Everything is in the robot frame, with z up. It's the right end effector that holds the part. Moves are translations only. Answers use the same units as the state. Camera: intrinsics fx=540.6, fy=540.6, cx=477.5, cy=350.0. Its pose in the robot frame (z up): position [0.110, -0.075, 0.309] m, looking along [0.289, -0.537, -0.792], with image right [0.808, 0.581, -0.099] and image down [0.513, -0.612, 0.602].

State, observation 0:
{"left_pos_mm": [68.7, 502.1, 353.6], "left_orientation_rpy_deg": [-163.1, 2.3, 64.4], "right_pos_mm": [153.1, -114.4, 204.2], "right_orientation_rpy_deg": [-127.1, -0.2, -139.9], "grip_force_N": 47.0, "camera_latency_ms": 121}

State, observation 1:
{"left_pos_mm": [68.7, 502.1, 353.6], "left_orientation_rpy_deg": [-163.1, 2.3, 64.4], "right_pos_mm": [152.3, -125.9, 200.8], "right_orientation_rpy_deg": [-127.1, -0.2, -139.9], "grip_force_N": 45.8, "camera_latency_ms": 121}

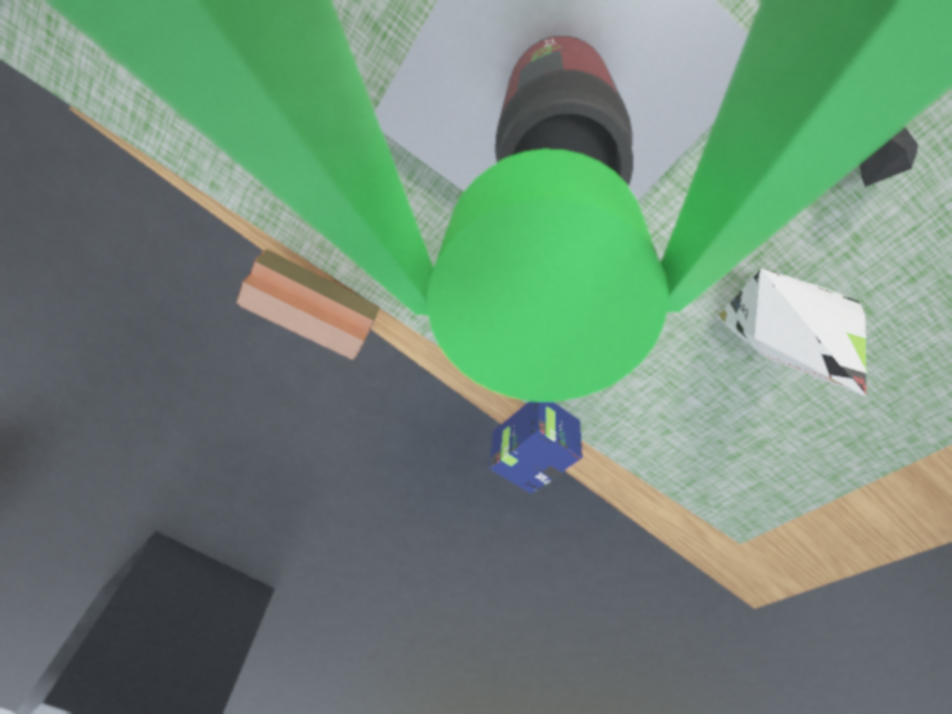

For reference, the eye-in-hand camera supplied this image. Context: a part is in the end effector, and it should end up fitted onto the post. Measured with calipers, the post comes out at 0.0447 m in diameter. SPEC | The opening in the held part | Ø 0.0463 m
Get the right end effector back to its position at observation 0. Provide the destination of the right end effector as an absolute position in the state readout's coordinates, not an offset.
[153.1, -114.4, 204.2]
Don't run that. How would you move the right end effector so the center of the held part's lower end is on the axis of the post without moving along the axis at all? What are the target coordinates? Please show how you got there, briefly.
Now at [152.3, -125.9, 200.8]
Move by [5.3, 4.0, 0.0]
x: 152.3 + 5.3 = 157.6
y: -125.9 + 4.0 = -121.9
z: 200.8 + 0.0 = 200.8
=> [157.6, -121.9, 200.8]
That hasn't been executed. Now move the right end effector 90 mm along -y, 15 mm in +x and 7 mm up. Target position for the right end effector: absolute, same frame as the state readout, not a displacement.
[167.3, -215.9, 207.8]
